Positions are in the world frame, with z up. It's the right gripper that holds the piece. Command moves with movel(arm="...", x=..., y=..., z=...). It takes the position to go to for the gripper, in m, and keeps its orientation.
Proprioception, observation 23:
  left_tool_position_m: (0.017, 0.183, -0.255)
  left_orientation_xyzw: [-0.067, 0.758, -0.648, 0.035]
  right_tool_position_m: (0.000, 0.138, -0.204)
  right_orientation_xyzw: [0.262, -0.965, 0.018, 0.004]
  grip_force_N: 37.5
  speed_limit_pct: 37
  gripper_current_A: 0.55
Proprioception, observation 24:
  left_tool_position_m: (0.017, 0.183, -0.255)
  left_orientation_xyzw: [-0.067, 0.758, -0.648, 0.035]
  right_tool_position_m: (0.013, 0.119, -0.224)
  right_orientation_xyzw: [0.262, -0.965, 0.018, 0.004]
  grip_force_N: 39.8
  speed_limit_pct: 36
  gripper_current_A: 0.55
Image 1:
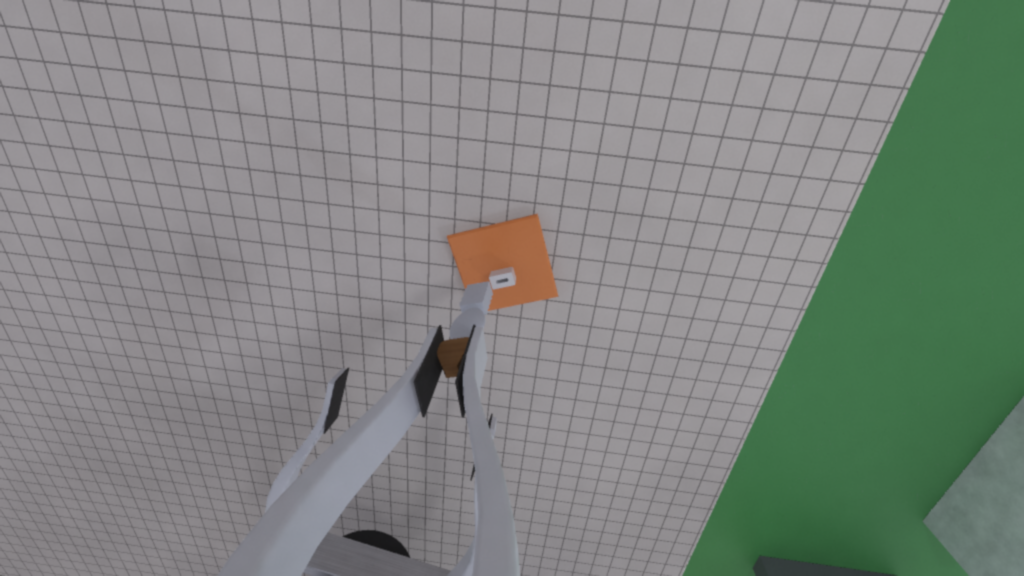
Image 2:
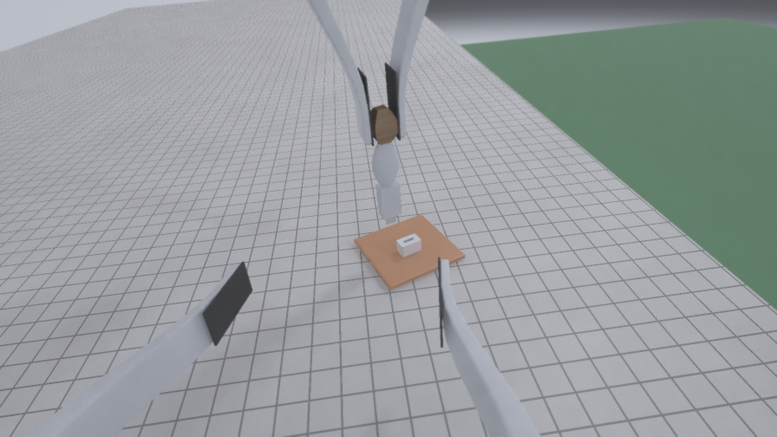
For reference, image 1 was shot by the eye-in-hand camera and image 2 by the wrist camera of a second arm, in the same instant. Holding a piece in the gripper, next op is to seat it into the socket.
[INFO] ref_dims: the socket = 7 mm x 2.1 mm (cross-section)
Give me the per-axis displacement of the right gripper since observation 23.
(0.013, -0.019, -0.020)
